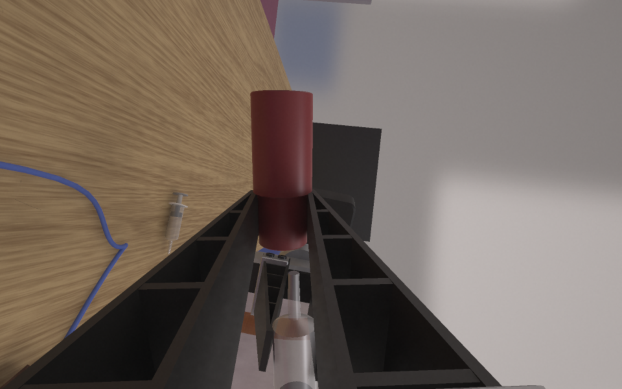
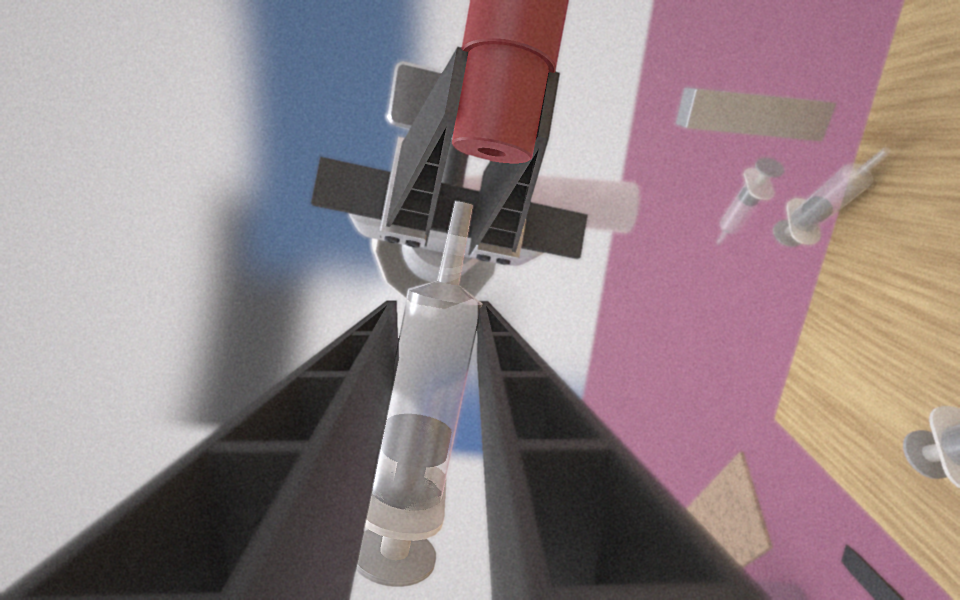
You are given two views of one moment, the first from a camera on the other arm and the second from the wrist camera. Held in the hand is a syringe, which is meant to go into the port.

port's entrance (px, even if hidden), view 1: (283, 242)
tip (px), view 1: (293, 272)
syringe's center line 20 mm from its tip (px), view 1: (294, 323)
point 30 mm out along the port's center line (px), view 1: (283, 316)
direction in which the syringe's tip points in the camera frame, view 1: [-0.01, -0.99, -0.16]
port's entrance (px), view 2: (491, 152)
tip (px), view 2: (464, 203)
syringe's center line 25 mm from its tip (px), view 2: (441, 317)
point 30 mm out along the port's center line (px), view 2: (465, 292)
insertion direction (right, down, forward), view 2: [0.18, -0.98, -0.05]
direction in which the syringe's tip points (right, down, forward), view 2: [0.20, -0.97, -0.11]
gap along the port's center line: 11 mm
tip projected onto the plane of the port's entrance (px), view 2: (473, 149)
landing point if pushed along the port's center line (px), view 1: (293, 243)
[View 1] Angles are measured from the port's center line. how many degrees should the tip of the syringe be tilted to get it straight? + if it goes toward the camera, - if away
+3°
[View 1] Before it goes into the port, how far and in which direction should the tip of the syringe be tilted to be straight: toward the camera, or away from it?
3° toward the camera
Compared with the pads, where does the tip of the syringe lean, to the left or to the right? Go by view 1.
left
